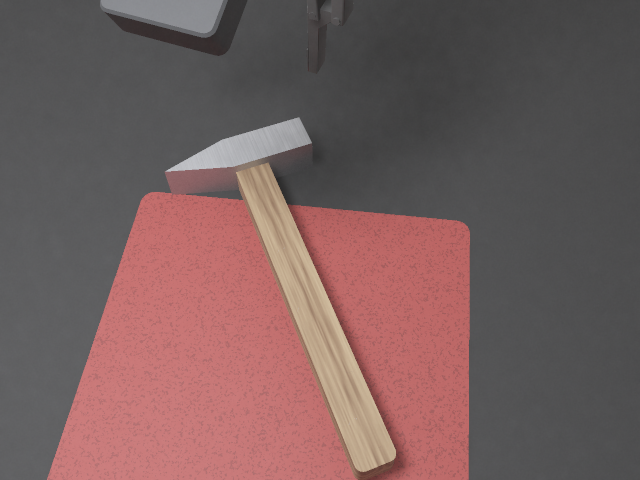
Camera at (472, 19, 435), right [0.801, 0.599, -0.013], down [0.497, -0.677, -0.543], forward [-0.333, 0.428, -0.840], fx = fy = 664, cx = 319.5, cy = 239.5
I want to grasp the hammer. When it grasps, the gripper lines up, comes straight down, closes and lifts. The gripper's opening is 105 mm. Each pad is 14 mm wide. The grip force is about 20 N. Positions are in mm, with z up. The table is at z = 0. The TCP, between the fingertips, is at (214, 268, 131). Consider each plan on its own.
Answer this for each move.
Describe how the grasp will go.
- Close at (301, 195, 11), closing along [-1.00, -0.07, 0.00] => It swings in the fingers, since they grip too far from its center of mass.
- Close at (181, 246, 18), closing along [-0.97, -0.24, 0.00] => A finger hits the hammer on the way in.
